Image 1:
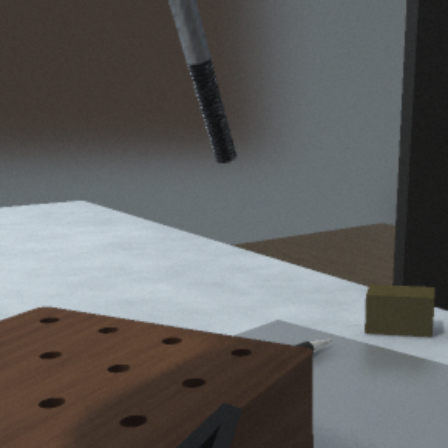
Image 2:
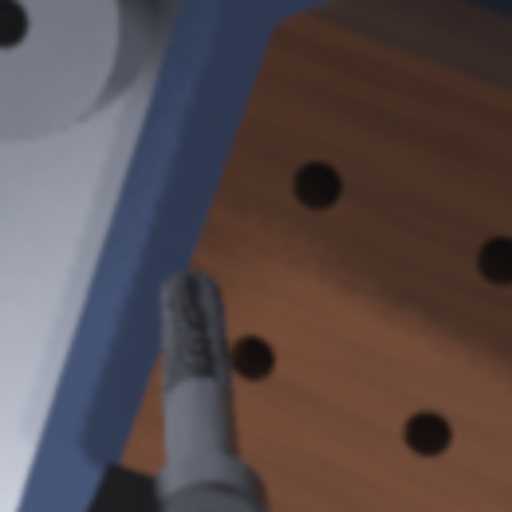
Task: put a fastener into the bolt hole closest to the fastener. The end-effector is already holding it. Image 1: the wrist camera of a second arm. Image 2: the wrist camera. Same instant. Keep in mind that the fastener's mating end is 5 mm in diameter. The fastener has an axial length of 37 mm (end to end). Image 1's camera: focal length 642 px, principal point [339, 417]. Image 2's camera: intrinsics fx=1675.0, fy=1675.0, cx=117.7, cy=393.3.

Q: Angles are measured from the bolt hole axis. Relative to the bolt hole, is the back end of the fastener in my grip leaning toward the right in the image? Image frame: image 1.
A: No
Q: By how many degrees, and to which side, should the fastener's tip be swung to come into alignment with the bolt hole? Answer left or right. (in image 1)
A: 12 degrees, left
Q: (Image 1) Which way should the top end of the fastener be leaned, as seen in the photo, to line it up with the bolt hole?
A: Right
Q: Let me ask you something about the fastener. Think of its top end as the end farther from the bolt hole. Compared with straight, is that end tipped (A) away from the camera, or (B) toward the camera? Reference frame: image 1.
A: B
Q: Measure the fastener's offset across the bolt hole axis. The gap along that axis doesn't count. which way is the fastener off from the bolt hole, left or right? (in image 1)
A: left
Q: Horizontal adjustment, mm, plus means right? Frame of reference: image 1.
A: 0.6 mm
